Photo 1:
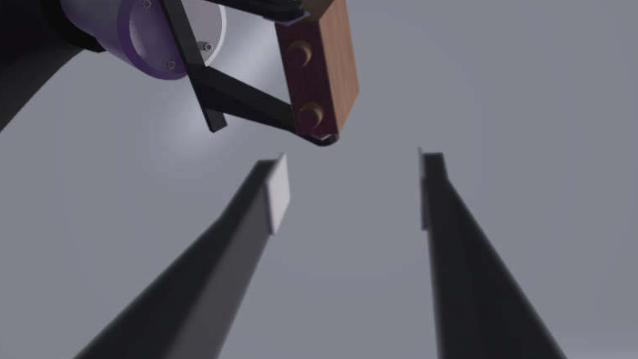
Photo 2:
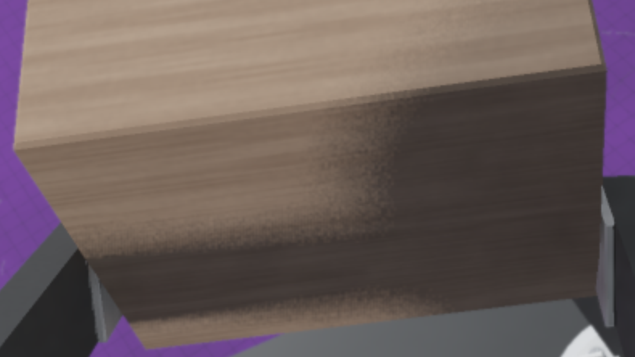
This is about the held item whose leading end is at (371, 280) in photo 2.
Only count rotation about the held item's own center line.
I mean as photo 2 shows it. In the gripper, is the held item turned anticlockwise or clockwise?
Anticlockwise

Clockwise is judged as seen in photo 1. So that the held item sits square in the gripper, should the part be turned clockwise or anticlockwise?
Anticlockwise

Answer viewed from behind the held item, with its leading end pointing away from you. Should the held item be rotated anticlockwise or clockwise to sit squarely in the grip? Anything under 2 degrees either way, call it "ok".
Clockwise
